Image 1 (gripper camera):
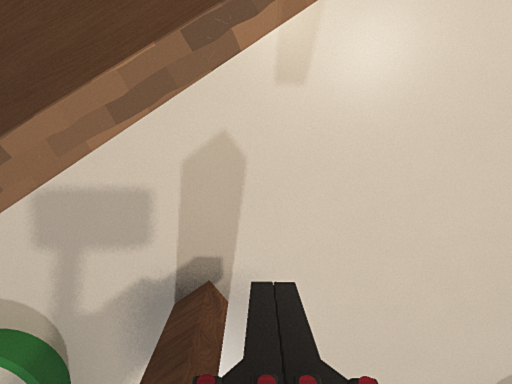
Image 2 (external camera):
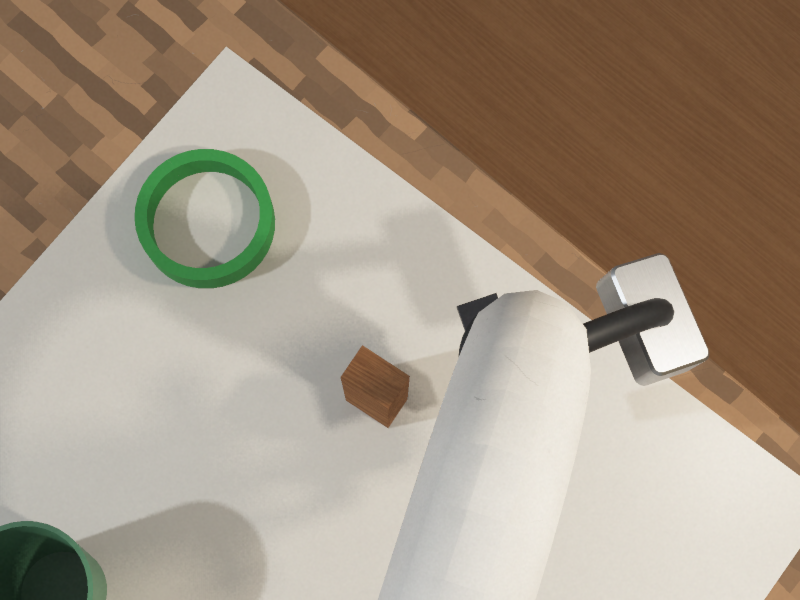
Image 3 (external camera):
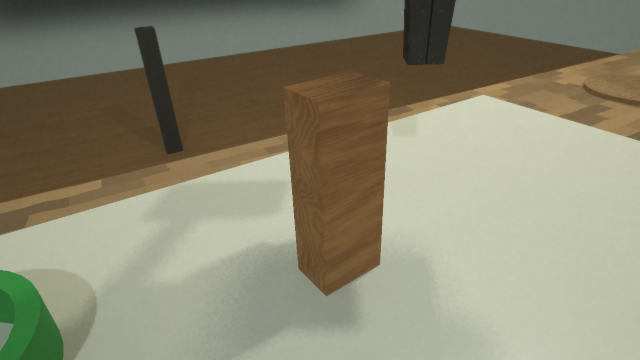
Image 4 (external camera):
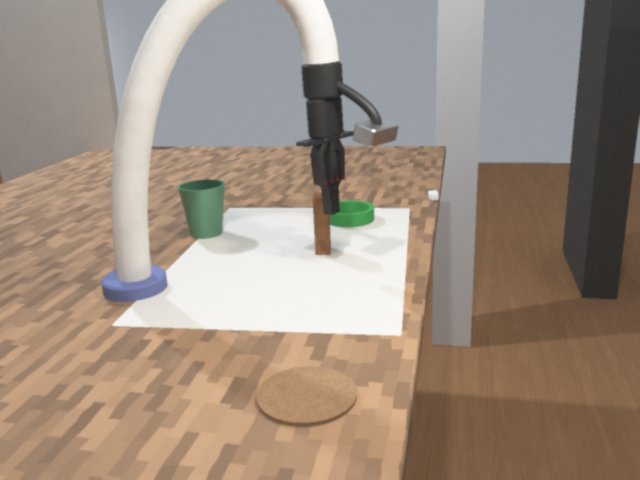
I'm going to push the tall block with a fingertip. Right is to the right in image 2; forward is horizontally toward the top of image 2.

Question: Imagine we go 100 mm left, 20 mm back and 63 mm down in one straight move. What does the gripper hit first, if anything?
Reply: The tall block
